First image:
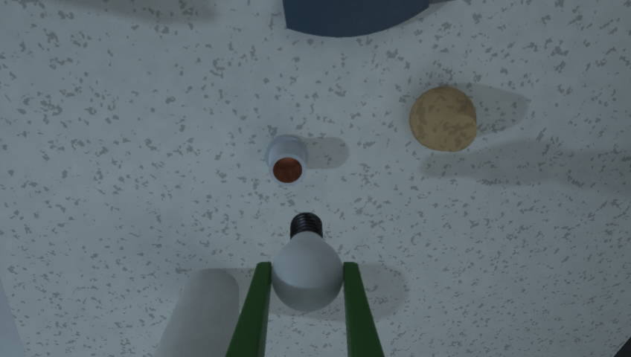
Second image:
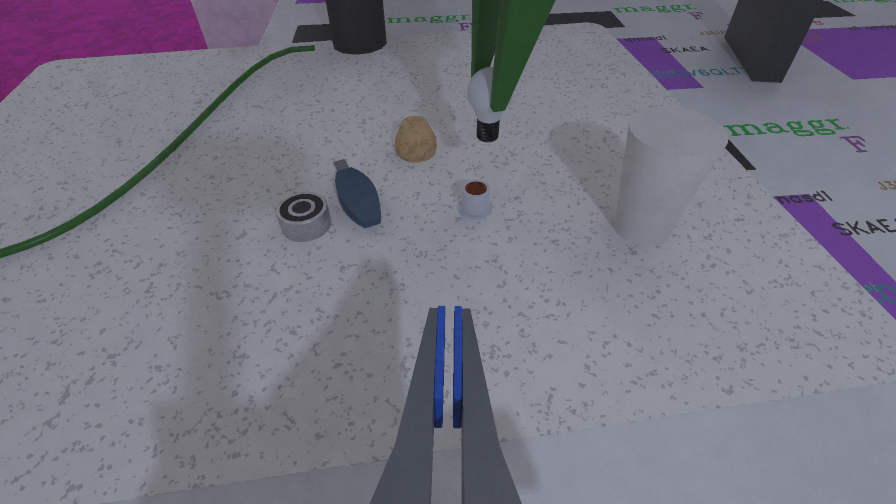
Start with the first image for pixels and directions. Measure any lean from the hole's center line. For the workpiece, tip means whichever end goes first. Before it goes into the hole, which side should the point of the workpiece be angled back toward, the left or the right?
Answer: It should be angled back toward the left.
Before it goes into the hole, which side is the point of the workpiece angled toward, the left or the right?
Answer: It's angled toward the right.
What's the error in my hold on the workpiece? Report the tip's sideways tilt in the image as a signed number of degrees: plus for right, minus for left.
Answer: 3°
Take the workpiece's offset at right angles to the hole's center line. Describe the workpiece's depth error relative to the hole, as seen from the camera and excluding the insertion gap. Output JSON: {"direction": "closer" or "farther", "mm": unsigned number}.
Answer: {"direction": "farther", "mm": 8.0}
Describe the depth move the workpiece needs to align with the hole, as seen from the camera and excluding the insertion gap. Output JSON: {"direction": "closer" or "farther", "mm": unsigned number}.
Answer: {"direction": "closer", "mm": 8.0}
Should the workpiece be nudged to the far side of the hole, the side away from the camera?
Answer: No
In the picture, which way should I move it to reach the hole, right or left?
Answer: left
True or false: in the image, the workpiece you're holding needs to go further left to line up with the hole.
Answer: True
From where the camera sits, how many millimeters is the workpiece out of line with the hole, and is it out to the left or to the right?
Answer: 5.4 mm, to the right
